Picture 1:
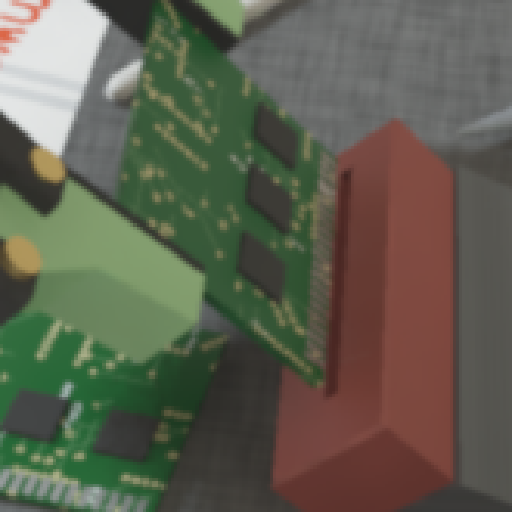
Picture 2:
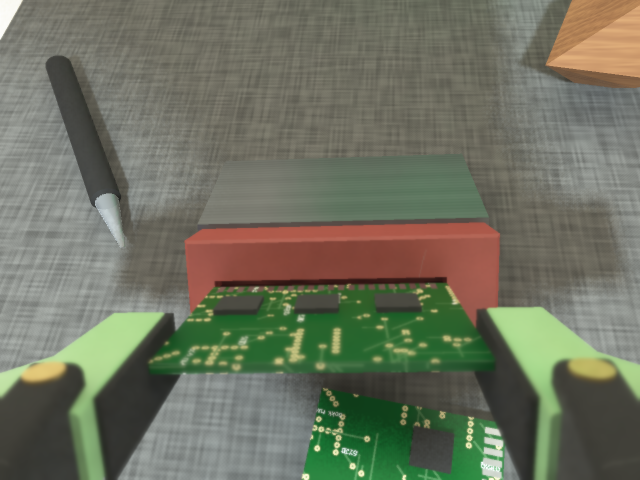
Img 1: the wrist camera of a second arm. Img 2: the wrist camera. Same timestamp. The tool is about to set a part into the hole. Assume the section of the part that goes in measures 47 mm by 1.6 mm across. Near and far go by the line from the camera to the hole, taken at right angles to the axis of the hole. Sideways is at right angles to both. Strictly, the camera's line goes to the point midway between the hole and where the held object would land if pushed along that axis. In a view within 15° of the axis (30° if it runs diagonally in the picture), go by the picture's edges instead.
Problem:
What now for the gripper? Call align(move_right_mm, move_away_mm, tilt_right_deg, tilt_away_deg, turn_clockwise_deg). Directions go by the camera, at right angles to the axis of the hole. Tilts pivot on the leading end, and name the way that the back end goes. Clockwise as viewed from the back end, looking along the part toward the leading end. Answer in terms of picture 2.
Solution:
align(-0.1, -0.2, 0, 0, 0)
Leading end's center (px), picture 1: (327, 267)
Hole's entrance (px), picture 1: (338, 275)
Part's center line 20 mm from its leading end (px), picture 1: (232, 185)
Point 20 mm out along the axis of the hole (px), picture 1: (244, 193)
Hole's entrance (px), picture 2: (329, 284)
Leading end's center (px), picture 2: (329, 288)
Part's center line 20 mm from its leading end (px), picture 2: (324, 321)
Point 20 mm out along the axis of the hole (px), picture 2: (324, 316)
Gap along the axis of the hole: 2.2 mm
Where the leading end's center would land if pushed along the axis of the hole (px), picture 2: (329, 285)
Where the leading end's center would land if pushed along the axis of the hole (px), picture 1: (337, 276)
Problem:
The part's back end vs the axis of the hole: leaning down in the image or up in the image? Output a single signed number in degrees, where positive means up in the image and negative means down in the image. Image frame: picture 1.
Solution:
0
